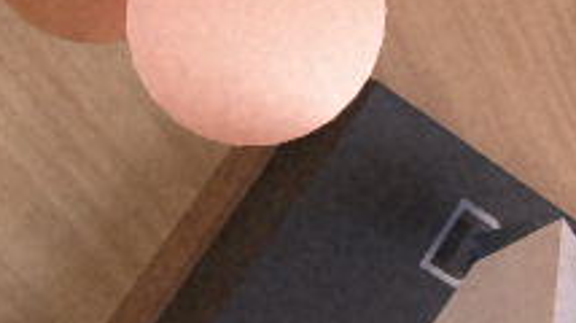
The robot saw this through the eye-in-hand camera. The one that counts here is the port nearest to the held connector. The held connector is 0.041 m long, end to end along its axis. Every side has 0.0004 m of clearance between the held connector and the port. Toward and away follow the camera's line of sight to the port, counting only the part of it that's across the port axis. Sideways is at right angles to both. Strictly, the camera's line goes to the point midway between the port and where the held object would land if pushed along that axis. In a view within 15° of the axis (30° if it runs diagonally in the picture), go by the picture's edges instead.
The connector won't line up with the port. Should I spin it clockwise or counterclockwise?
Spin it 42° counterclockwise.

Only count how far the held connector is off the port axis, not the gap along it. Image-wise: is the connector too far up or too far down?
Too far up

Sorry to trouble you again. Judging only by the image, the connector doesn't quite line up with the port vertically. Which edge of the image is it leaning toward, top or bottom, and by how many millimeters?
Top, 2 mm

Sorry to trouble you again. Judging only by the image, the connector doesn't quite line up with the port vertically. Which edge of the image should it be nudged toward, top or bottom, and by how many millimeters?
Bottom, 2 mm

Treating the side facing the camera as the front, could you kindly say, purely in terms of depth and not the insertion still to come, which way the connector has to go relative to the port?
Toward the front

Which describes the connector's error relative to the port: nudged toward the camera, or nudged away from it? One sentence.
It's nudged away from the camera.
